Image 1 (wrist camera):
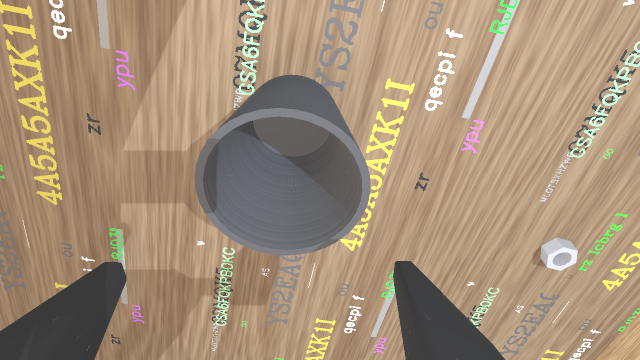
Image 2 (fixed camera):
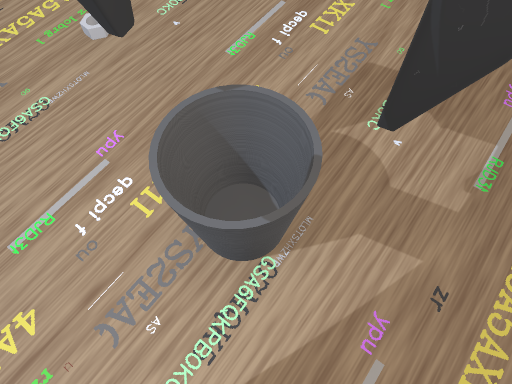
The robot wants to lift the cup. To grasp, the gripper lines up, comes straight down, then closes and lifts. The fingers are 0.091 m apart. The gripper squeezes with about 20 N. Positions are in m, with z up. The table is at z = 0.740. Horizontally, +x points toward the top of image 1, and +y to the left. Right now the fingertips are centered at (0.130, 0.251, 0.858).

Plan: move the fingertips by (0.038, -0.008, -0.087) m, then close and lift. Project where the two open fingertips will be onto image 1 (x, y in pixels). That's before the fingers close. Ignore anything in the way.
(196, 76) and (392, 75)

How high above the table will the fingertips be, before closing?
0.031 m

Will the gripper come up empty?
Yes

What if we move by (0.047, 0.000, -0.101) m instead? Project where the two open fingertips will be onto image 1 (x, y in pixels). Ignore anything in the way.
(183, 48) and (372, 47)

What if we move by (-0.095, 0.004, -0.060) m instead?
(200, 313) and (356, 313)

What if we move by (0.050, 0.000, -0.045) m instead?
(139, 82) and (388, 80)

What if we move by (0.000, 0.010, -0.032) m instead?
(131, 212) and (356, 211)

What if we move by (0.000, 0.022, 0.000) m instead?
(59, 270) and (329, 269)

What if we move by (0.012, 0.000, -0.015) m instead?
(132, 214) and (390, 213)
